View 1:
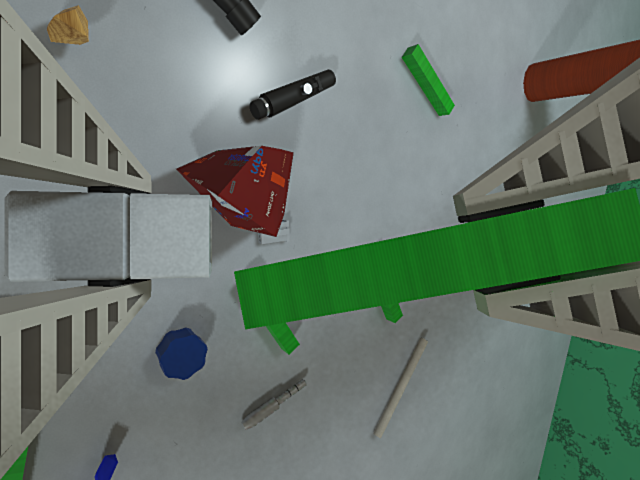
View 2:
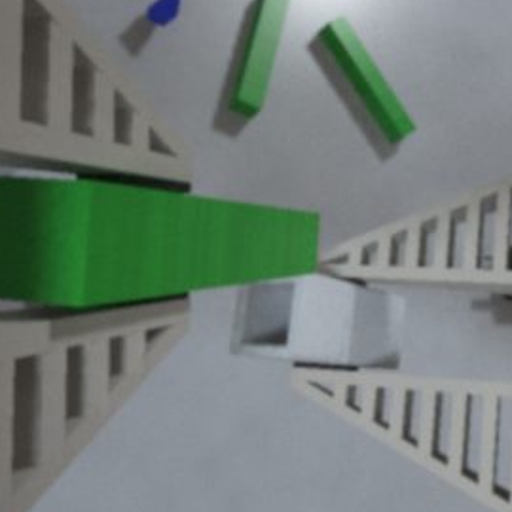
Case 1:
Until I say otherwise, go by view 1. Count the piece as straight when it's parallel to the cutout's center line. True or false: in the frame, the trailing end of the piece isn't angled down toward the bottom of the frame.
True

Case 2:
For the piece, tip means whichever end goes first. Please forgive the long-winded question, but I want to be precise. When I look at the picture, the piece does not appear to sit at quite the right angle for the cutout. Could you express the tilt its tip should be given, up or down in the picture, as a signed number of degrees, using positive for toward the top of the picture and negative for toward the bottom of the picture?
+10°

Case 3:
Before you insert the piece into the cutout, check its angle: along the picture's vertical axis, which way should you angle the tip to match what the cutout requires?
Up

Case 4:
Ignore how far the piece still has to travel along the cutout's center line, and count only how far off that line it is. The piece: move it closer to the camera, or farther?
Farther

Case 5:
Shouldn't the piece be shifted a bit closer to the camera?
No

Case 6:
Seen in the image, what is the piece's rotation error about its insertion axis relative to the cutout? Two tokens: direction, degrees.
clockwise 3

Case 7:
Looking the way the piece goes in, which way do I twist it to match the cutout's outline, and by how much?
Counterclockwise, 3°

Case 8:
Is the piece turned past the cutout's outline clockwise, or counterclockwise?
clockwise

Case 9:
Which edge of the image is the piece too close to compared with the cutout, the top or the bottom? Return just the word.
bottom

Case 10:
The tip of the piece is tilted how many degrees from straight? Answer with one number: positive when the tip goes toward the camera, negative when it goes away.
-25°

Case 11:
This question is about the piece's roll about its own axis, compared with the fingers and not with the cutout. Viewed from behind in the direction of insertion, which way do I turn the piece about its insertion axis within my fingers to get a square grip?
Anticlockwise
